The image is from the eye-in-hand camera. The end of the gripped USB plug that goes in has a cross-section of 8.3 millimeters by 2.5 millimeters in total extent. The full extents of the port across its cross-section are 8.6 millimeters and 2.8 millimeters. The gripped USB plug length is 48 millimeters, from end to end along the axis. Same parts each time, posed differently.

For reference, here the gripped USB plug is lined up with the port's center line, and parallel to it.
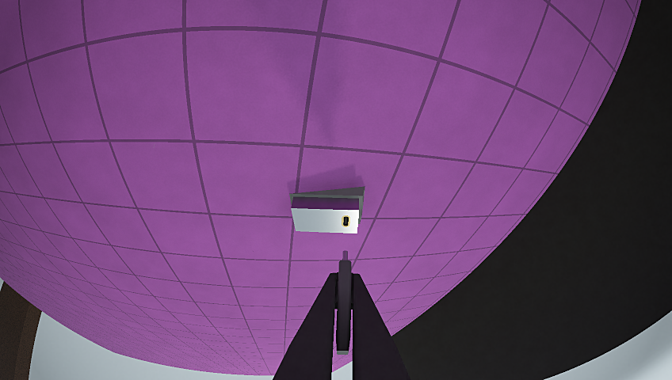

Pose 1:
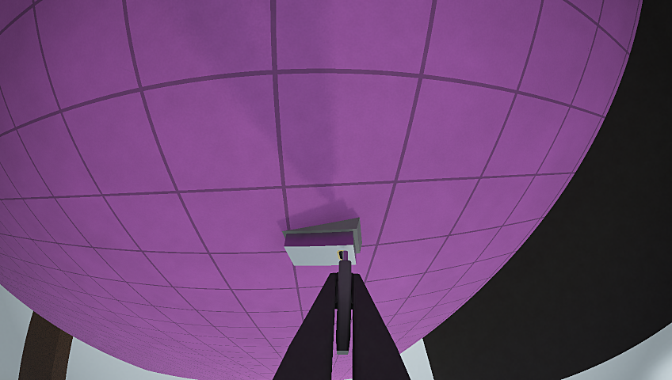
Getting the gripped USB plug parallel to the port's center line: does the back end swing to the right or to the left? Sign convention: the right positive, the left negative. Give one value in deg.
0

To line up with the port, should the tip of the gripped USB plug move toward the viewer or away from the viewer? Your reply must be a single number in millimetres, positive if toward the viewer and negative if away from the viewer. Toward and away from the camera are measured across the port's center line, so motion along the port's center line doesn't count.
-6.9

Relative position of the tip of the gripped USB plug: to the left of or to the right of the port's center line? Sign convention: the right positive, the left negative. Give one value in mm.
+1.6
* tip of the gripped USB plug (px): [345, 254]
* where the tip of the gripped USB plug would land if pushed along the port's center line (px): [345, 248]
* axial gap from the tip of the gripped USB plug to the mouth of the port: 3.6 mm

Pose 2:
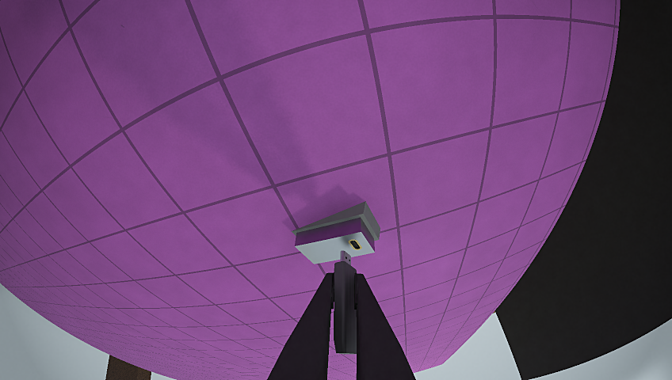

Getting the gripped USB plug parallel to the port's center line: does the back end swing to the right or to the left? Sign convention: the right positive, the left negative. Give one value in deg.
-1

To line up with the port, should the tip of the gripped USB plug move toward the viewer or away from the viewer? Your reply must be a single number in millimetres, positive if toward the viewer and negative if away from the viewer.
+2.7

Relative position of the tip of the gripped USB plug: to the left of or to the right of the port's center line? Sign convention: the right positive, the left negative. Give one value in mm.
-4.7

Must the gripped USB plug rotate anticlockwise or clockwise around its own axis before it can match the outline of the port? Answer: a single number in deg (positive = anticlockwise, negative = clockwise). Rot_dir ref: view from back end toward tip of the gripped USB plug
-5

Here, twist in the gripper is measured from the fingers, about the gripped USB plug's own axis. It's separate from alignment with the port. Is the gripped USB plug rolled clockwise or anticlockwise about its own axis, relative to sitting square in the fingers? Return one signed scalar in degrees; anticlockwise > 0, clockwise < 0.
+29
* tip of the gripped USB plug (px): [345, 253]
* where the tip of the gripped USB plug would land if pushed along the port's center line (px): [345, 247]
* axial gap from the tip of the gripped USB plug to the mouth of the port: 3.4 mm

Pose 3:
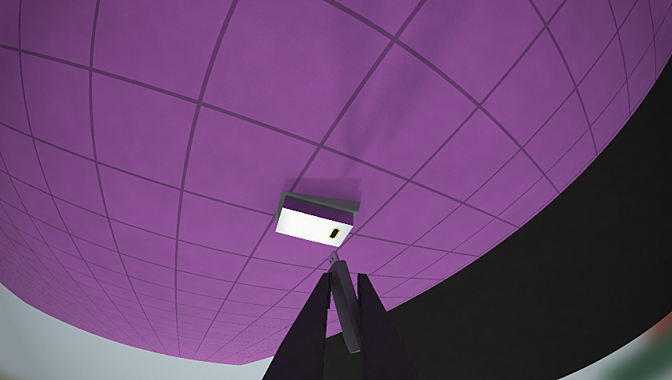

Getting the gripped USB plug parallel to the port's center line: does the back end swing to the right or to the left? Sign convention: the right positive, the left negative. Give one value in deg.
-16

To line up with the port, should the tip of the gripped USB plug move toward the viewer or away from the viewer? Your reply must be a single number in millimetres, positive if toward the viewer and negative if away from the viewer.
+1.5

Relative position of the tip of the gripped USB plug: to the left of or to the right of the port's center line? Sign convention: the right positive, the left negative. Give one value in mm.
-0.4

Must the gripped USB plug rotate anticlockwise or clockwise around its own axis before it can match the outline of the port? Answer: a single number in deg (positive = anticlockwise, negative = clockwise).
-1

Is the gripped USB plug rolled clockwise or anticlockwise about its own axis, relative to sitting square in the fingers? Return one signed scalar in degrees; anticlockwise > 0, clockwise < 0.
-20
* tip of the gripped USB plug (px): [332, 254]
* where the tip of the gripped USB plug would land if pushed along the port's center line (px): [333, 235]
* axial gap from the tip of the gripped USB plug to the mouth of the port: 11.5 mm

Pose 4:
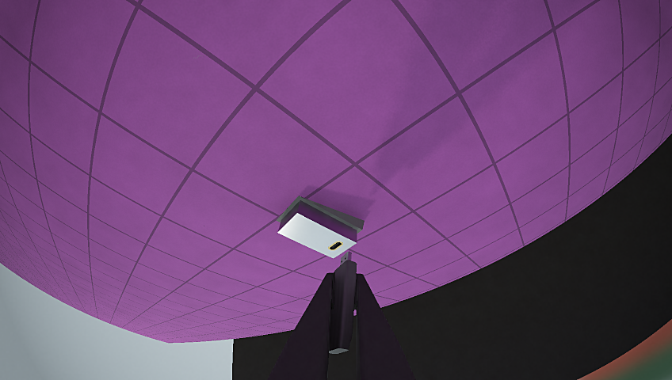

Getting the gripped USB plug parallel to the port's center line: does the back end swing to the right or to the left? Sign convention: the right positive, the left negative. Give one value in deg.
+2

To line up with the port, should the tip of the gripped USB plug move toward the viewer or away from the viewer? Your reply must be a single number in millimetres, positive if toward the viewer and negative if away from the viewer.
-3.9

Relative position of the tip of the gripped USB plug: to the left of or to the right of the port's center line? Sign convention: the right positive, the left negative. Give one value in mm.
+5.8

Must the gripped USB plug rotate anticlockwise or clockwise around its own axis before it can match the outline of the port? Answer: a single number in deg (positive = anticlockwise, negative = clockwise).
-9

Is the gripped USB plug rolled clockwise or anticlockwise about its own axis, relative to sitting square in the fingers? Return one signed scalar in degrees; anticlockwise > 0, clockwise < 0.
-28
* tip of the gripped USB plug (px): [346, 255]
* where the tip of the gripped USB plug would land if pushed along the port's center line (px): [346, 242]
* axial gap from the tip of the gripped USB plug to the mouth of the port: 7.9 mm

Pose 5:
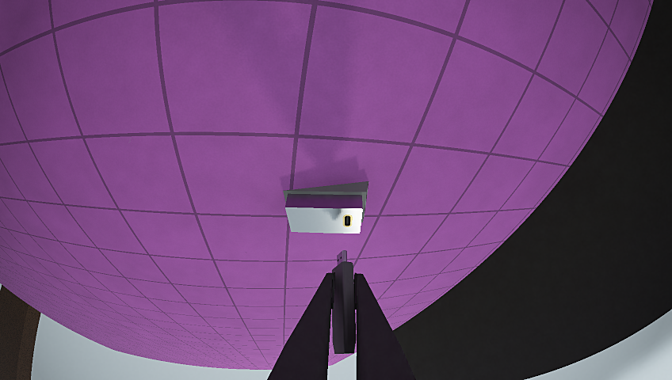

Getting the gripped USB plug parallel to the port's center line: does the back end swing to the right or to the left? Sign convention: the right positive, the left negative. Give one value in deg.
-2

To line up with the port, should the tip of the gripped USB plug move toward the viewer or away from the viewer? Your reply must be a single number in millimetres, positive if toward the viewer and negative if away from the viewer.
+10.7

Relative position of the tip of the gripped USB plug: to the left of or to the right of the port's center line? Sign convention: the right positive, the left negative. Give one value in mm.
-2.7

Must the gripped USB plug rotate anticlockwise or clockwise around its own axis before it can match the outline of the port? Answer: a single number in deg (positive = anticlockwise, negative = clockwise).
+23

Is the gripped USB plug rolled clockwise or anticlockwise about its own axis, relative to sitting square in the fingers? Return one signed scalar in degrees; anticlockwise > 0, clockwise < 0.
-24
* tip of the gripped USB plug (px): [341, 253]
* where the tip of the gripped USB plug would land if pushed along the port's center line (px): [342, 233]
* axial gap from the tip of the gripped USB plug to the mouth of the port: 11.8 mm

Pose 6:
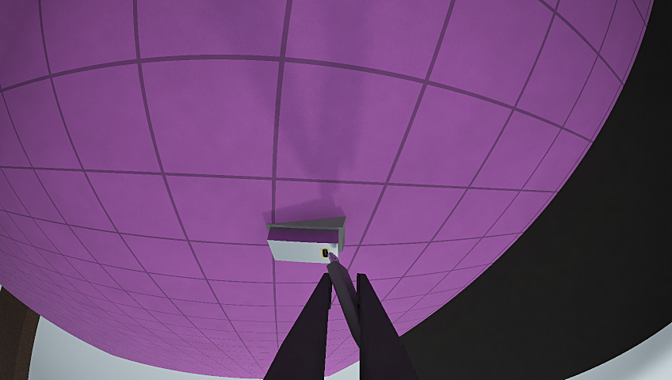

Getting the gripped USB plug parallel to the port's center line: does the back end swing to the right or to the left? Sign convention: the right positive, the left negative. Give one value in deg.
-20

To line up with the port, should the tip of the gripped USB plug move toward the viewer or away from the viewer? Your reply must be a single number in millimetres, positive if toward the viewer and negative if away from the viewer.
-4.7

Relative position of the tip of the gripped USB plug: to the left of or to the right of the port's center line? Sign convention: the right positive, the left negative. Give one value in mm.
+3.6
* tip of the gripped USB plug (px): [332, 255]
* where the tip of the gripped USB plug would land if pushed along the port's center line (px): [332, 248]
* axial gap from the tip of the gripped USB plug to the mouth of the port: 3.9 mm

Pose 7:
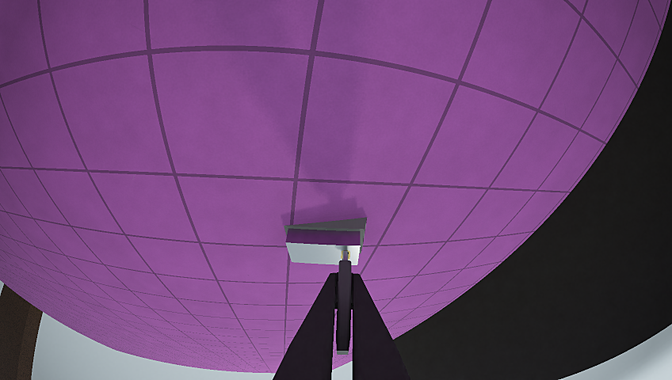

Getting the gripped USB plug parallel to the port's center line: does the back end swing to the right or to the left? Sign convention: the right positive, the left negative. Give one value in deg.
0

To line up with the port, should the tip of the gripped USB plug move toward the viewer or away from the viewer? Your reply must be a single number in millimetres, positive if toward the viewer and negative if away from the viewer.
-1.9

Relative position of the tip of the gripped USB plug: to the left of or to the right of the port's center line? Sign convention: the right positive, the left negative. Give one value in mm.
-0.2
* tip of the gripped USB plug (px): [345, 254]
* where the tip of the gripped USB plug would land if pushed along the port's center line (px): [345, 253]
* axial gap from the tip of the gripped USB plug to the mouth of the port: 0.6 mm
